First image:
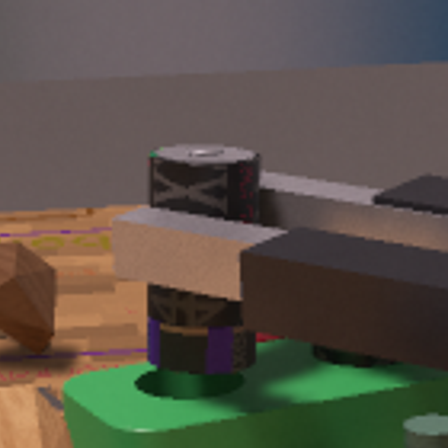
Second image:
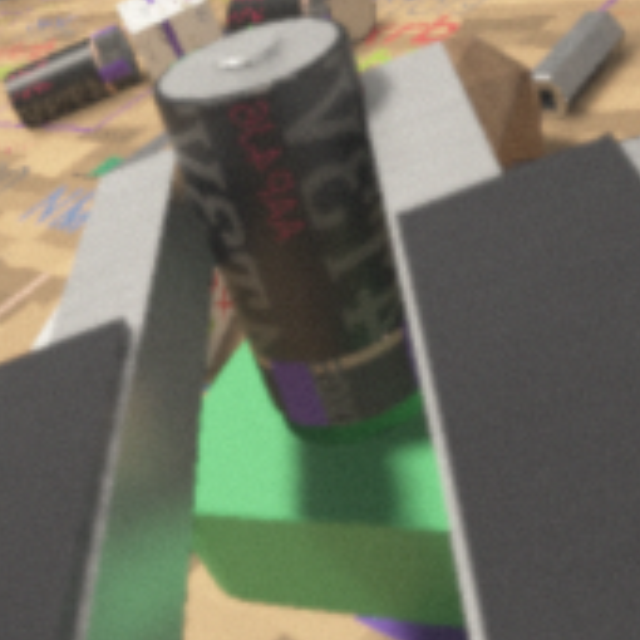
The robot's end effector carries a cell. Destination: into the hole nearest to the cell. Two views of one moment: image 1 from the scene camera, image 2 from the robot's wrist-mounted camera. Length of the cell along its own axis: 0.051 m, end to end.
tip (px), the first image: [201, 361]
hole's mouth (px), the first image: [189, 381]
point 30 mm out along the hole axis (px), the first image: [185, 261]
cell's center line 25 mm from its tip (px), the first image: [203, 258]
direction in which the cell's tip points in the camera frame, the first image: [-0.03, 0.95, 0.32]
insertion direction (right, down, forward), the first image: [0.02, 0.92, 0.38]
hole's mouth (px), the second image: [362, 384]
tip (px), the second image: [352, 369]
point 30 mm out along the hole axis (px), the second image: [289, 221]
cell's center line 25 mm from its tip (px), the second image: [304, 225]
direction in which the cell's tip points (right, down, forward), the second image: [0.28, 0.85, 0.45]
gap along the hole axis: 5.6 mm
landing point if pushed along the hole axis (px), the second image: [365, 397]
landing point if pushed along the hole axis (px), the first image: [202, 383]
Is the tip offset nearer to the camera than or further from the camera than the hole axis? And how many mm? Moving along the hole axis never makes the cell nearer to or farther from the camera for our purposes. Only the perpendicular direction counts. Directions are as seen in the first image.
2.1 mm nearer
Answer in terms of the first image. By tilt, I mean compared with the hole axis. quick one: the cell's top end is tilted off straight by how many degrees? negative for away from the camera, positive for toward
-4°
